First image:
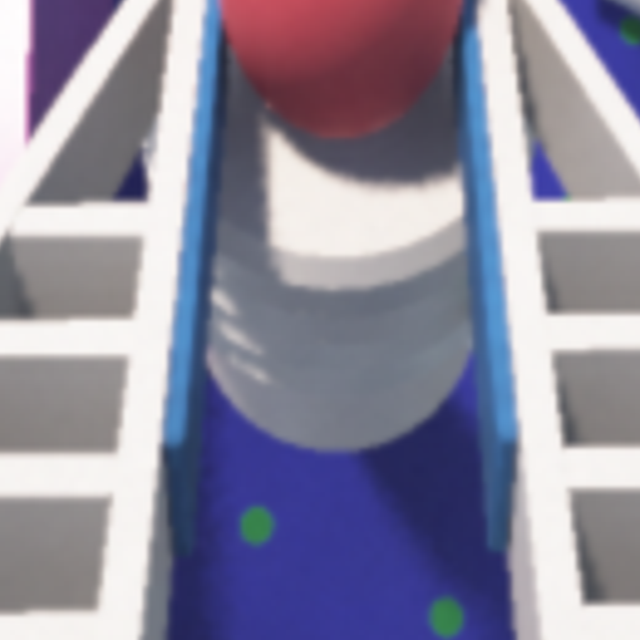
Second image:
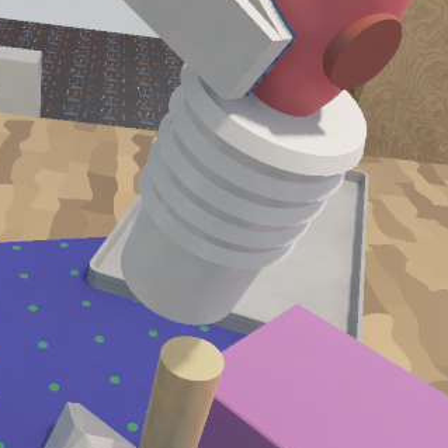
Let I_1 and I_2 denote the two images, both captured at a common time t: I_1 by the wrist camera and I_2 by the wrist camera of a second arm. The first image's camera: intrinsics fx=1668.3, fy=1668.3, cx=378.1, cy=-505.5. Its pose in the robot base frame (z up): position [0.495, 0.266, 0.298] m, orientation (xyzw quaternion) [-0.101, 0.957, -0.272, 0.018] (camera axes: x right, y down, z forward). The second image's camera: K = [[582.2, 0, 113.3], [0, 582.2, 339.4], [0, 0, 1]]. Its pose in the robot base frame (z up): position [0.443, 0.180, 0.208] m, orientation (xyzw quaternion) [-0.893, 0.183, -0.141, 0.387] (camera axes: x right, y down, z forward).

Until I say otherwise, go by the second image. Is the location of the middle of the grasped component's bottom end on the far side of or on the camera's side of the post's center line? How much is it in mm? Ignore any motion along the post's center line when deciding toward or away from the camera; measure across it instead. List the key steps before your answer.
Lower end at (179, 274), post at (192, 357)
Gap along the axis ≈ 13.1 mm
Pushed straight on, it lands at (167, 329)
Its miss has a component of 21.8 px away from the camera
Scale that way ≈ 3.35 px/mm
Offset = 21.8 / 3.35 = 6.5 mm
Answer: 6.5 mm to the far side
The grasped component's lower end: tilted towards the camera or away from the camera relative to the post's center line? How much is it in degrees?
10 deg away
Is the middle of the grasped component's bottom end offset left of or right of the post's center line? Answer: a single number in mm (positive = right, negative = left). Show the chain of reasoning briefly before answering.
Lower end at (179, 274), post at (192, 357)
Gap along the axis ≈ 13.1 mm
Pushed straight on, it lands at (167, 329)
Its miss has a component of 30.9 px left
Scale that way ≈ 5.2 px/mm
Offset = 30.9 / 5.2 = 5.9 mm
Answer: -5.9
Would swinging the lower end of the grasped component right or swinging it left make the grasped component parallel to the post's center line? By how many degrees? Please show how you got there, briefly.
Lower end at (179, 274)
30 mm back along its center line: (255, 139)
If it were straight, that would be at (217, 110)
The difference has a component of 44.4 px right
At about 6.9 px/mm, that's 44.4 / 6.9 = 6.4 mm
Its tail end leans asin(6.4 / 30) = 12° that way, so its lower end points left
Answer: 12 deg right
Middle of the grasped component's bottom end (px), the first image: (338, 298)
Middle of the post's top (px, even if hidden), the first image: (354, 209)
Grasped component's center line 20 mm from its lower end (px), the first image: (339, 187)
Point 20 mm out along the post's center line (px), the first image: (357, 170)
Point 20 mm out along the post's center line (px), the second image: (216, 270)
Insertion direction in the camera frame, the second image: [-0.11, 0.74, 0.66]
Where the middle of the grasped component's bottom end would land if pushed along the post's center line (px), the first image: (338, 315)
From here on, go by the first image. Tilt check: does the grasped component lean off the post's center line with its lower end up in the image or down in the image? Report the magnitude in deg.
16 deg down
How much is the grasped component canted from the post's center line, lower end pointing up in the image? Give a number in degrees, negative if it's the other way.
-16
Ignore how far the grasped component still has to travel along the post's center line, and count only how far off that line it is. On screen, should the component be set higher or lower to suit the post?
higher
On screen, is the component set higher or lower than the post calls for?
lower
